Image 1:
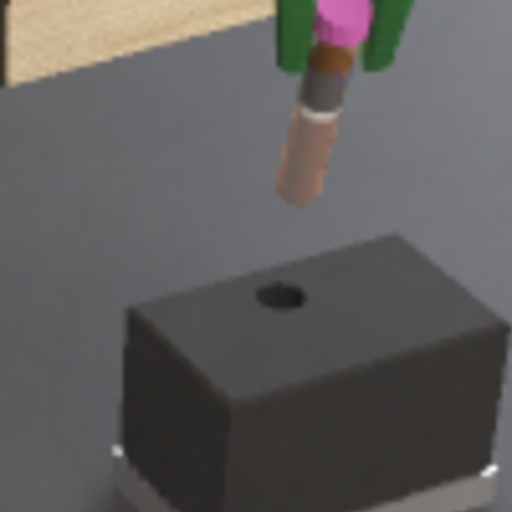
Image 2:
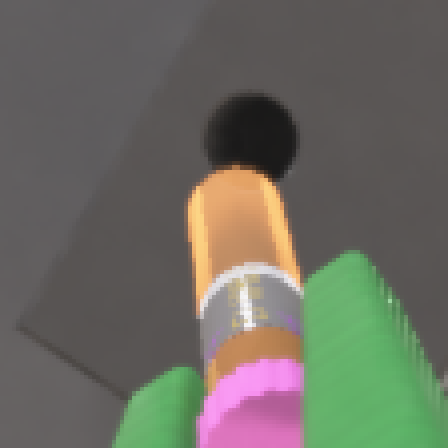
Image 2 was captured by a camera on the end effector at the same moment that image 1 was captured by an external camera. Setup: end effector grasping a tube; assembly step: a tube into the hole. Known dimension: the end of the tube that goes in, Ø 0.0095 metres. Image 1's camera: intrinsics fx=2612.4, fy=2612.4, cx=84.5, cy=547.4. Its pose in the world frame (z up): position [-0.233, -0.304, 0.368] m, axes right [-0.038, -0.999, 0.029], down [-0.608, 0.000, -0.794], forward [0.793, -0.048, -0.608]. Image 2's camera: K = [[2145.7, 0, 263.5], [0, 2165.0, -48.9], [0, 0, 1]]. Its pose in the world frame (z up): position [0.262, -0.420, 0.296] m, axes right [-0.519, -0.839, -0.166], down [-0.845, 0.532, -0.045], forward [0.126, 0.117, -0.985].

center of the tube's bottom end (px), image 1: [296, 191]
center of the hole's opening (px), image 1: [280, 296]
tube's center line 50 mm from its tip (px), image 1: [337, 31]
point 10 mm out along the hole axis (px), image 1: [284, 258]
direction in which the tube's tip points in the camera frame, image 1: [-0.10, 0.54, 0.84]
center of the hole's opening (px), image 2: [250, 141]
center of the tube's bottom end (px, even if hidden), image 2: [235, 210]
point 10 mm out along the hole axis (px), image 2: [234, 145]
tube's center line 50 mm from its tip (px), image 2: [272, 421]
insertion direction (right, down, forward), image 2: [0.17, 0.05, 0.99]
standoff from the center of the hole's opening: 31.3 mm
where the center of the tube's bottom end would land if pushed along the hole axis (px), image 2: [283, 190]
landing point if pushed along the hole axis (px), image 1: [285, 312]

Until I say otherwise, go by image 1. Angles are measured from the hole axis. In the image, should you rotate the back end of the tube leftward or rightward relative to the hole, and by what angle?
Leftward, 6°

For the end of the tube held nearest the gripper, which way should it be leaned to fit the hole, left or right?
left

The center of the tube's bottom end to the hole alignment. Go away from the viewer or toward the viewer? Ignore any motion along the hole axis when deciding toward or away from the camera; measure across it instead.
away

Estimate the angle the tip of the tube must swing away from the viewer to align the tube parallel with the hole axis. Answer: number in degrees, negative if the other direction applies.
-19

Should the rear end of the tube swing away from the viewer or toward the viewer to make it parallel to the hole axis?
away

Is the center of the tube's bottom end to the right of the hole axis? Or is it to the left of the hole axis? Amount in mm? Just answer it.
right, 1.4 mm

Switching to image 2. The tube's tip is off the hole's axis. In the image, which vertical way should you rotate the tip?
Down
